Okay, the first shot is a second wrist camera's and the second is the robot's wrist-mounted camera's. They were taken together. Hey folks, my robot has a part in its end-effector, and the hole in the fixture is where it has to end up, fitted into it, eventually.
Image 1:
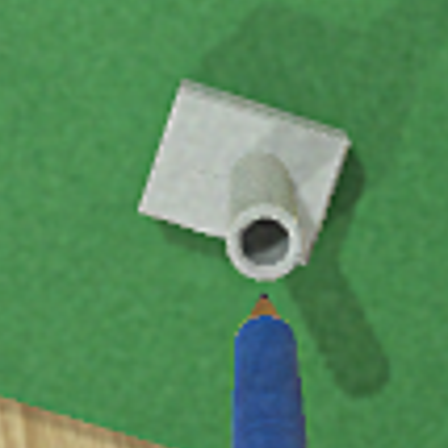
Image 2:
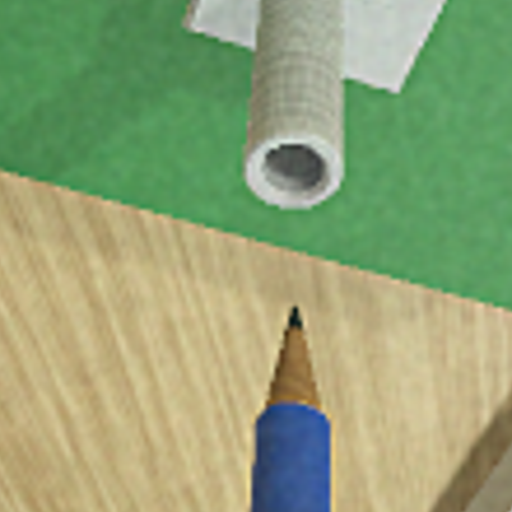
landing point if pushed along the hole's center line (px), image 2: (301, 170)
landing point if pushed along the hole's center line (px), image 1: (259, 245)
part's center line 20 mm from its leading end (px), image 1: (266, 356)
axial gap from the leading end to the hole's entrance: 23.4 mm
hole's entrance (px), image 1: (265, 243)
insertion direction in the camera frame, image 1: [-0.04, -0.07, 1.00]
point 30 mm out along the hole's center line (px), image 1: (272, 309)
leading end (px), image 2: (295, 308)
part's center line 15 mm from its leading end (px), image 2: (292, 413)
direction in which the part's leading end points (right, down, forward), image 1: [-0.03, -0.10, 0.99]
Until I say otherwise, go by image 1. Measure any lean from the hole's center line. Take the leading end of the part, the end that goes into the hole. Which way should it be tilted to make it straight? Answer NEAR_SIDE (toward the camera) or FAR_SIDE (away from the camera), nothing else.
FAR_SIDE
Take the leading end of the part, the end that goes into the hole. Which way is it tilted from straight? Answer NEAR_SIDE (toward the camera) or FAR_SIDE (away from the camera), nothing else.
NEAR_SIDE
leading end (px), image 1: (263, 295)
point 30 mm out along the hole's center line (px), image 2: (283, 355)
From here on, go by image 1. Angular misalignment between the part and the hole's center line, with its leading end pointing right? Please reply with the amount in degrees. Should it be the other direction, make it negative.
1
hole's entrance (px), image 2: (292, 172)
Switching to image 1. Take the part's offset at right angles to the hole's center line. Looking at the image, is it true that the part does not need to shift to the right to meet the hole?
No
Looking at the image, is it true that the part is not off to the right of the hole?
Yes
